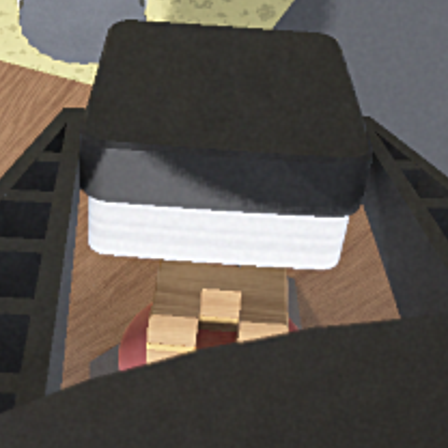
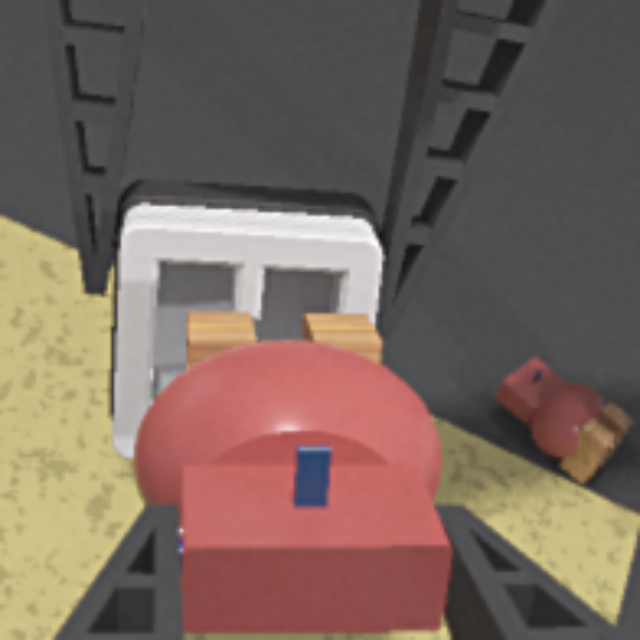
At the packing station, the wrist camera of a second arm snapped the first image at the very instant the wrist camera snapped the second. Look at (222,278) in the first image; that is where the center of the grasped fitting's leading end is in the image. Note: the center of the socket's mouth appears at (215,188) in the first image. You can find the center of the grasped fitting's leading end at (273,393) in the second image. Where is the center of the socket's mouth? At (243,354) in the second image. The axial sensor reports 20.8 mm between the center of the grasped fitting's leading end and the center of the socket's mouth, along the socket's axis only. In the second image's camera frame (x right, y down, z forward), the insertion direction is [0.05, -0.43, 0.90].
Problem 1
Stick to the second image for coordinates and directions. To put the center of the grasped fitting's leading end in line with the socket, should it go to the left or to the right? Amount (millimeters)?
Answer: left, 4.0 mm
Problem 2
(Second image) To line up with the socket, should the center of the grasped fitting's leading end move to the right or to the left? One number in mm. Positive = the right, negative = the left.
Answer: -4.0
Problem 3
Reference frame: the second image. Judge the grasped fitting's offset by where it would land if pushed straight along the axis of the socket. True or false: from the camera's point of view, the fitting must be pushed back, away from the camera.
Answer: True
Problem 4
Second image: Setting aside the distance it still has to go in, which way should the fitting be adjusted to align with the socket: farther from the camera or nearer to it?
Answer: Farther
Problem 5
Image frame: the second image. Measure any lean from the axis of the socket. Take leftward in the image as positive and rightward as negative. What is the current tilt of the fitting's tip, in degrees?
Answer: 2°
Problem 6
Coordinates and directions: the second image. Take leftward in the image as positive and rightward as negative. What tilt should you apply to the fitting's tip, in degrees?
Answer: -2°
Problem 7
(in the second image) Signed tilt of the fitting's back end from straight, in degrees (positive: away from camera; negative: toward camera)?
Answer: -3°
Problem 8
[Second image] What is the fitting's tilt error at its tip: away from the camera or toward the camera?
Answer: The tip is off by 3° away from the camera.
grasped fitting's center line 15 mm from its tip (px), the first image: (216,330)
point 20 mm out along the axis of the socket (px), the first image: (205,265)
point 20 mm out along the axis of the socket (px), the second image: (248,405)
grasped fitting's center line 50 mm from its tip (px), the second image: (308,556)
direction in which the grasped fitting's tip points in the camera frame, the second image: [0.02, -0.37, 0.93]
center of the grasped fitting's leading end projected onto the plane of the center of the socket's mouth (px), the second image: (266,340)
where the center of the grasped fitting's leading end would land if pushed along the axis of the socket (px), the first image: (233,198)
